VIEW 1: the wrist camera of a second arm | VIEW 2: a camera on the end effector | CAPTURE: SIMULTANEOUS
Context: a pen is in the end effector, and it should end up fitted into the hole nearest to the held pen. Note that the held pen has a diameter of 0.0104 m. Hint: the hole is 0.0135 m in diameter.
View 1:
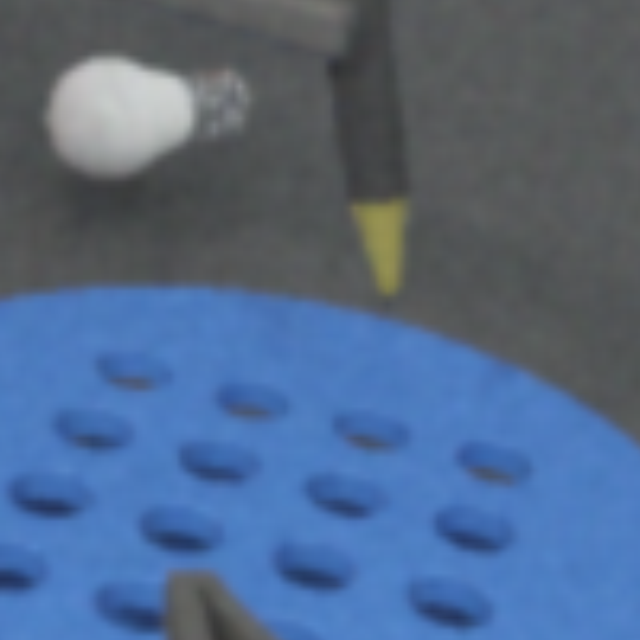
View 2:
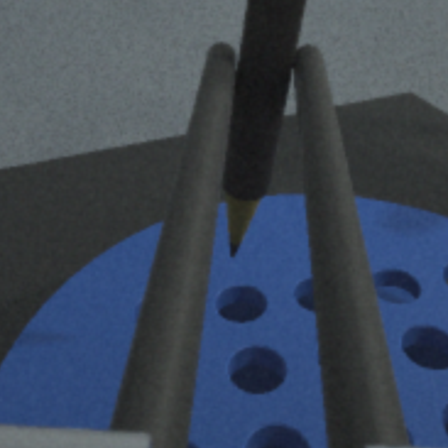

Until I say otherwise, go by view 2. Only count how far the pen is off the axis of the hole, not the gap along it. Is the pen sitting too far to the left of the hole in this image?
Yes

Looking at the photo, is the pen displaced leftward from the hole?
Yes

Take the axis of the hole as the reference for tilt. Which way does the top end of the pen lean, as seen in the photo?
Right

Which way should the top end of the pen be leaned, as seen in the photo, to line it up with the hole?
Left

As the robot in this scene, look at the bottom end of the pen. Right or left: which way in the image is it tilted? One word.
left

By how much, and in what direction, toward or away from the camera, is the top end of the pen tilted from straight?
14° toward the camera
